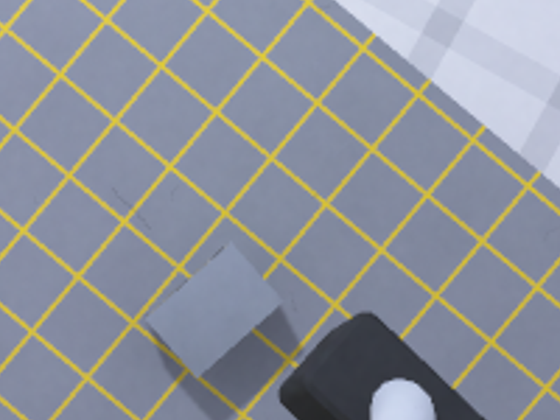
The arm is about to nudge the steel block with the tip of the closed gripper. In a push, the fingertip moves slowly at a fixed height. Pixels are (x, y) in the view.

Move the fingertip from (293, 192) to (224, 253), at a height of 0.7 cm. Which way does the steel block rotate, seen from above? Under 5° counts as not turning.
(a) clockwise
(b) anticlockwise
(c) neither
b
